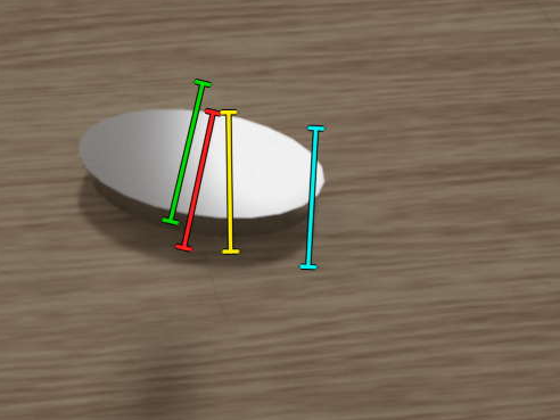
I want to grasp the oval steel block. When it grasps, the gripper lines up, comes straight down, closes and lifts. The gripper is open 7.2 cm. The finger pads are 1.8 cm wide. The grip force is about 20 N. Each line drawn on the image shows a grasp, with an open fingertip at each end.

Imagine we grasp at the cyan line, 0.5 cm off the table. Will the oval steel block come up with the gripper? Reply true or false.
false
